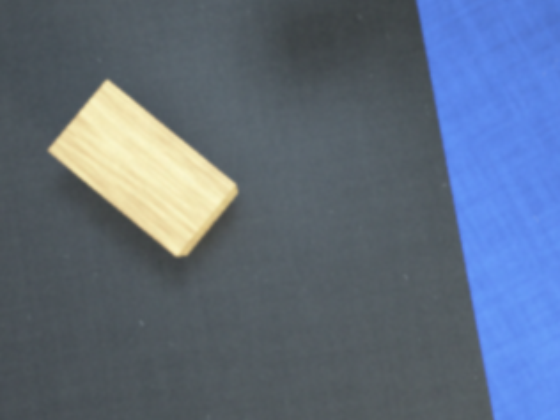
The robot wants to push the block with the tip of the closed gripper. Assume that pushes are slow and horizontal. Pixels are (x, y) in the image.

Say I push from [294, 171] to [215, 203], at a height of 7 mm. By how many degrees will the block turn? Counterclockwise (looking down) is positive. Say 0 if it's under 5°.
-28
